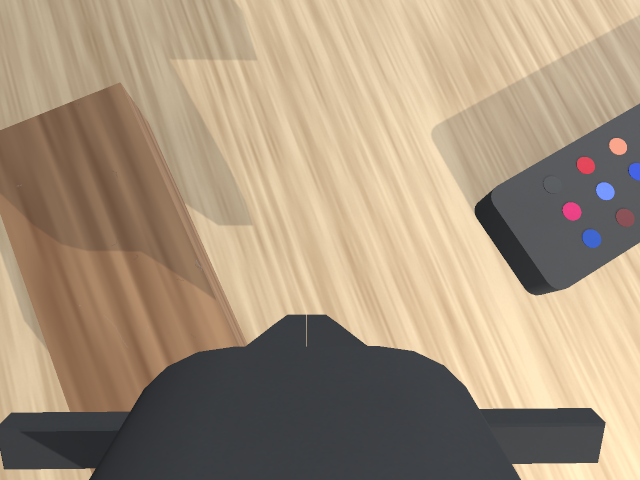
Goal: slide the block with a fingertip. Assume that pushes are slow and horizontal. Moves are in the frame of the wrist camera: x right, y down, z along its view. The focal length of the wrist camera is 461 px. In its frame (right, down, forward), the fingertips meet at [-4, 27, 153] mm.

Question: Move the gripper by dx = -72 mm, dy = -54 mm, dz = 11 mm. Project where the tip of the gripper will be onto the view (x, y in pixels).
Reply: [106, 163]

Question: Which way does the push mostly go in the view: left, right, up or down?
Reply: left

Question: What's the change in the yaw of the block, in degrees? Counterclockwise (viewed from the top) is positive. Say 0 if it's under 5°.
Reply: 15
